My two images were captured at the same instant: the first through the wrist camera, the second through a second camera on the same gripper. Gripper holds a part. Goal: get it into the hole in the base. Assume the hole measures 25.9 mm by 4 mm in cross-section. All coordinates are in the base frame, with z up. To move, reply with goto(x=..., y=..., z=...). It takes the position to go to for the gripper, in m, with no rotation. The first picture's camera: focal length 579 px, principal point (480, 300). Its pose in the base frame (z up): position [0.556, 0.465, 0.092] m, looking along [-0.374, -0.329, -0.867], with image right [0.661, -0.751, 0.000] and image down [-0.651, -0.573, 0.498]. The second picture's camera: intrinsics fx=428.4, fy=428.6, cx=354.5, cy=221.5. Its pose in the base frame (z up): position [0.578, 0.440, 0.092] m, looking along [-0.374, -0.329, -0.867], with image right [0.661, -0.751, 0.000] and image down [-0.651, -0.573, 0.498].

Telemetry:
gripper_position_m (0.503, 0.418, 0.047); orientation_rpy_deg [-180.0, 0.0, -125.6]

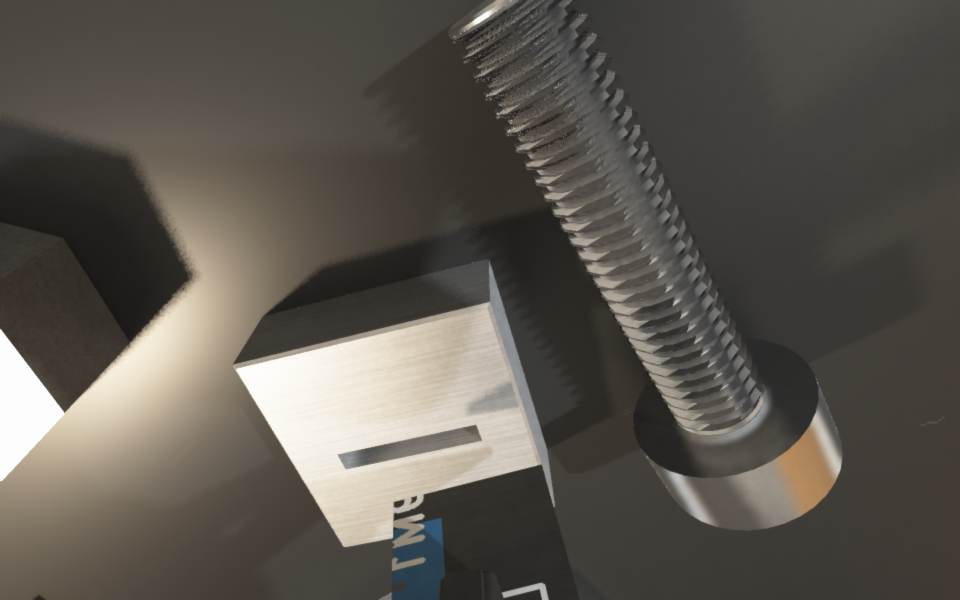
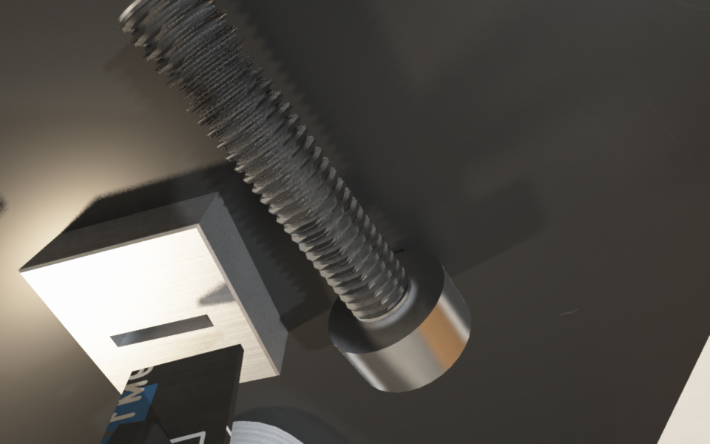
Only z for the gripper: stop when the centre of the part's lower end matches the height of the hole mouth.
goto(x=0.503, y=0.418, z=0.036)
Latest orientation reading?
[-180.0, 0.0, -125.6]
